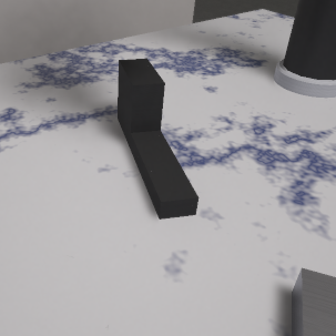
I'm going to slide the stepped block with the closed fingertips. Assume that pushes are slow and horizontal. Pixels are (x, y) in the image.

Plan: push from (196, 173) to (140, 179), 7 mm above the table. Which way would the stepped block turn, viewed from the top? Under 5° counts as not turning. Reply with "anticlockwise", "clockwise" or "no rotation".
clockwise
